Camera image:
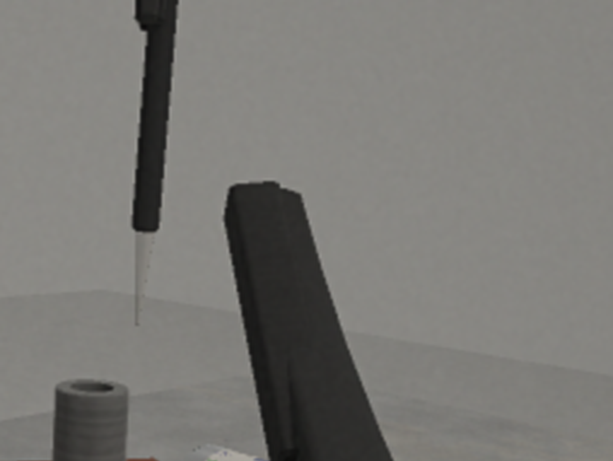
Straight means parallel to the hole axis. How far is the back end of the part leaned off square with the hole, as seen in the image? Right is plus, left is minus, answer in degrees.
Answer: 1.7°
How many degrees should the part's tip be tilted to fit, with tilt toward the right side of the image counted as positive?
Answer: 1.7°
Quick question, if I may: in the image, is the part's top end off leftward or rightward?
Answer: It is off 1.7° rightward.
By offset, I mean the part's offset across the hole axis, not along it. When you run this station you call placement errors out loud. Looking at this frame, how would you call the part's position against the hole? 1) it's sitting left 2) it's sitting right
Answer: 2
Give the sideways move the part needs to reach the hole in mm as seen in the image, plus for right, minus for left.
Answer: -11 mm
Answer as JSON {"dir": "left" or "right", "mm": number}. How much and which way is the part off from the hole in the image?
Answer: {"dir": "right", "mm": 11}
